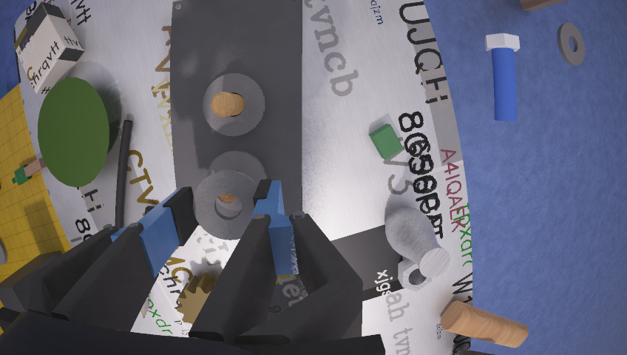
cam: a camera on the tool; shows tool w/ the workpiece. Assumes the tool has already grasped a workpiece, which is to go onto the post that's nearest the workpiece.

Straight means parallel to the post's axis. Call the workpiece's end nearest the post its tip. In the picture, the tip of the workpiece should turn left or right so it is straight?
right
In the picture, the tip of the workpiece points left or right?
left
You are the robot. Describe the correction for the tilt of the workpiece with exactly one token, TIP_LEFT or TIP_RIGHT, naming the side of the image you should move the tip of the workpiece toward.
TIP_RIGHT
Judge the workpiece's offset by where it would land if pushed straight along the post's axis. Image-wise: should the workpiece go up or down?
Up
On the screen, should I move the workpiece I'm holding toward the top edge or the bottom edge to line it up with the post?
top
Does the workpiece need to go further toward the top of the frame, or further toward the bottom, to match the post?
Further toward the top
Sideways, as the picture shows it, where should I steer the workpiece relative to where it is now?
Further left
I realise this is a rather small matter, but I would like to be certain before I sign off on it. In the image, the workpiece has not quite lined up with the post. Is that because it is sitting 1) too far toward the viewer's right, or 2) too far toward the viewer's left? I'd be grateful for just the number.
1
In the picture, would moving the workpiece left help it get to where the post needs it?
Yes
